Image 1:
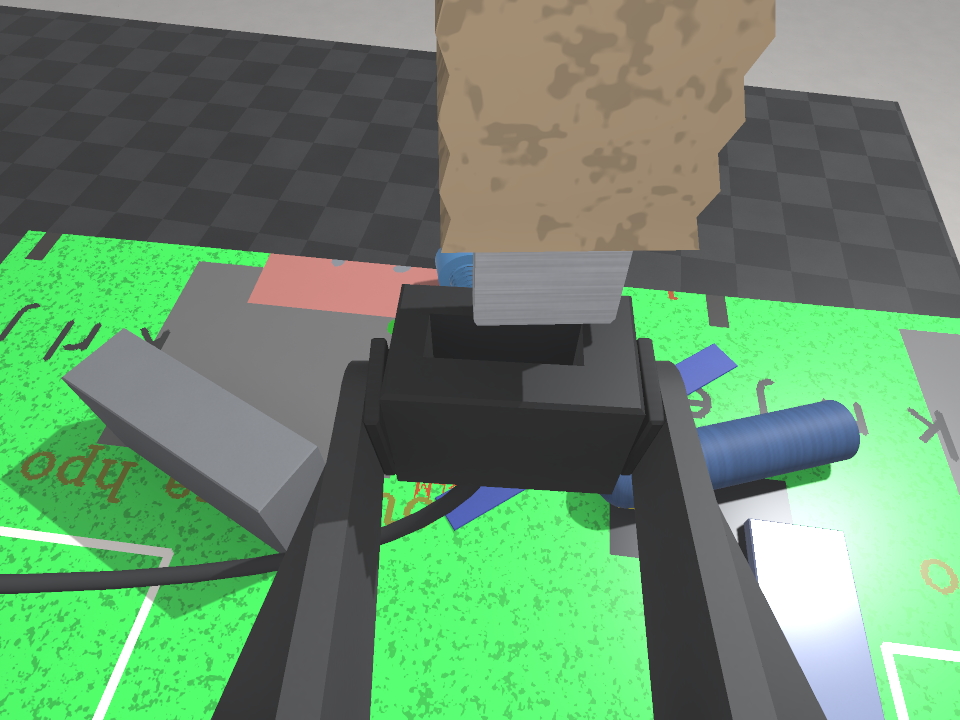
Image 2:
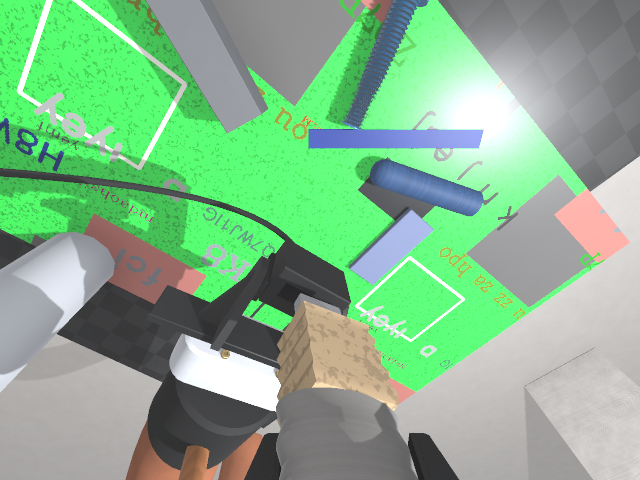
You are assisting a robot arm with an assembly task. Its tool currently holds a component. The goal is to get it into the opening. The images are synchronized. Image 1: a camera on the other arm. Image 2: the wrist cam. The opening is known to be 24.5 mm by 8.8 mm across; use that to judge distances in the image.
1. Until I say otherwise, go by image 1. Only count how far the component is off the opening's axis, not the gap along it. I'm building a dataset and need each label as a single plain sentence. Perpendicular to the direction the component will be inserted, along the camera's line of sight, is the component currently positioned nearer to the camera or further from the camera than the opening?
It is positioned further from the camera.
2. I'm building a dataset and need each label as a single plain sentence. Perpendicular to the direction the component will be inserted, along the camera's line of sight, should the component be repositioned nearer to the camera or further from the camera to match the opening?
It should be repositioned nearer to the camera.
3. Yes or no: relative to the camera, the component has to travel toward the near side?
Yes
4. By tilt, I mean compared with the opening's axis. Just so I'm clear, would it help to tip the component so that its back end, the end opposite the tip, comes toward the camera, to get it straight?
Yes
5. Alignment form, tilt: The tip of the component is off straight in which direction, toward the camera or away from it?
The tip is off straight by 6° toward the camera.
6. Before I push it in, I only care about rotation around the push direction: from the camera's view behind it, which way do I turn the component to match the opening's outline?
Clockwise
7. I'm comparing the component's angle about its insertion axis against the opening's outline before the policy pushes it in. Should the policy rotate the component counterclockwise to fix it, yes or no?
No.
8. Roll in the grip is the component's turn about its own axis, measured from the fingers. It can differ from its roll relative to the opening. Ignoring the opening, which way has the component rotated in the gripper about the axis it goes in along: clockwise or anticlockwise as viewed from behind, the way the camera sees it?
clockwise
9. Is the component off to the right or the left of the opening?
It's off to the right.
